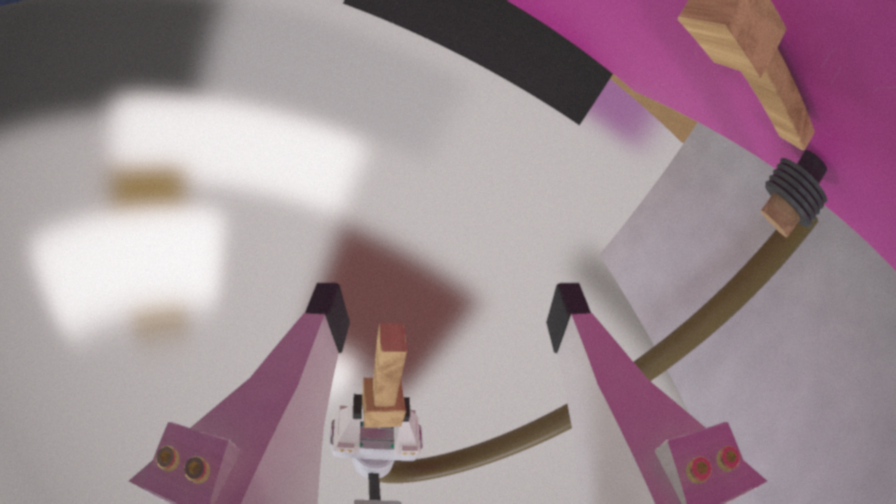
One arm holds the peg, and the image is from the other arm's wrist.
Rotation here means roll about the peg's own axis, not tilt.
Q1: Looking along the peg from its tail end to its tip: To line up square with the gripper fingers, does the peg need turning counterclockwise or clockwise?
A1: Counterclockwise
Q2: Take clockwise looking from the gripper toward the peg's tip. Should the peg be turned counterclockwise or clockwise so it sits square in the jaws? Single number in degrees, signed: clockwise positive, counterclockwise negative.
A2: -5
